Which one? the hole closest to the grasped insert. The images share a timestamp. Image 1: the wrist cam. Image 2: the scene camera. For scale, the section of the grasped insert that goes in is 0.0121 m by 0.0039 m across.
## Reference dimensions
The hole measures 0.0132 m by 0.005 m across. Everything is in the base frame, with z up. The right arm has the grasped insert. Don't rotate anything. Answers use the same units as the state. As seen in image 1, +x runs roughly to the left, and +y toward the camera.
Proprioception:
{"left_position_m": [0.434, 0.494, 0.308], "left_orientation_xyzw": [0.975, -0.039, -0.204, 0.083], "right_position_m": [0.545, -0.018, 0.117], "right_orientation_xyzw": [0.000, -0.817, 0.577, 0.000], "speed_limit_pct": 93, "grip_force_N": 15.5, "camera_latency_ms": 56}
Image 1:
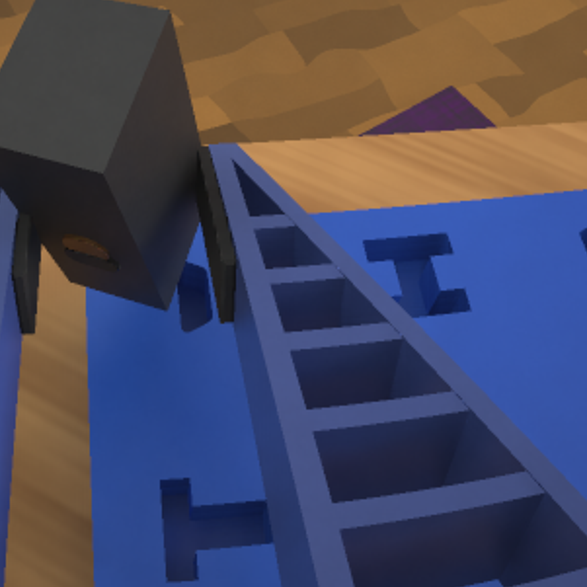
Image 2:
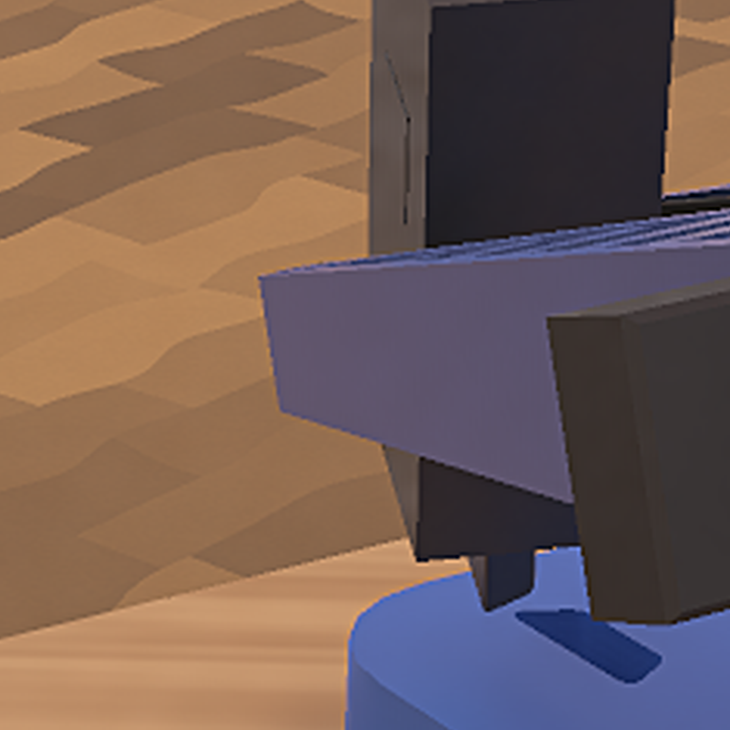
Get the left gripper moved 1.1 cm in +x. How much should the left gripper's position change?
[0.011, 0.000, 0.000]
